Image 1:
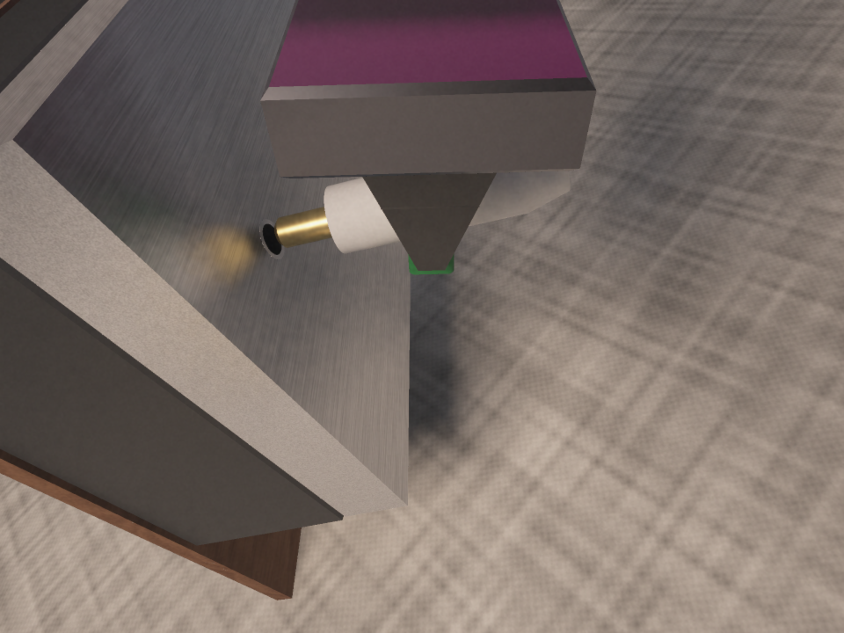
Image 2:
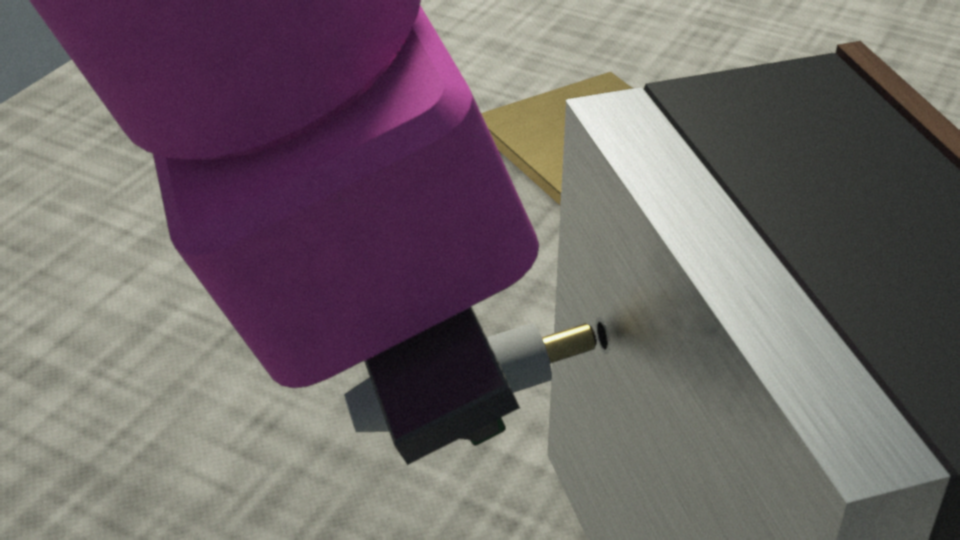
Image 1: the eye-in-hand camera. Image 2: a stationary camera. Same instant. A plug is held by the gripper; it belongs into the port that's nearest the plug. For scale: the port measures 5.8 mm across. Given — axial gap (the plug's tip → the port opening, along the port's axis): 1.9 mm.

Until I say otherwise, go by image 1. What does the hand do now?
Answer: Tilt the plug's tail end 6° toward the top of the picture and 5° toward the viewer, pivoting on its leading end. Shift the plug 0.5 mm toward the bottom of the picture. Then push it straight in.
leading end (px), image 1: (279, 233)
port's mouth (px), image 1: (272, 239)
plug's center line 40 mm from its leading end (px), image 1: (504, 181)
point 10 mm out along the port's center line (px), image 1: (321, 222)
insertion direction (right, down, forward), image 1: [-0.92, 0.26, 0.29]
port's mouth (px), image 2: (602, 335)
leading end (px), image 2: (593, 335)
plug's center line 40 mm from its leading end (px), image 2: (399, 397)
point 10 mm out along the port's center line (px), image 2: (554, 345)
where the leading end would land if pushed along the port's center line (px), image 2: (602, 333)
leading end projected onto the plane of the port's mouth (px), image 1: (270, 236)

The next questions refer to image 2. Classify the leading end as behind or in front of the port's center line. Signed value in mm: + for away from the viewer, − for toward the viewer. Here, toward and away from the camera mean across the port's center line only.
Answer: -0.4
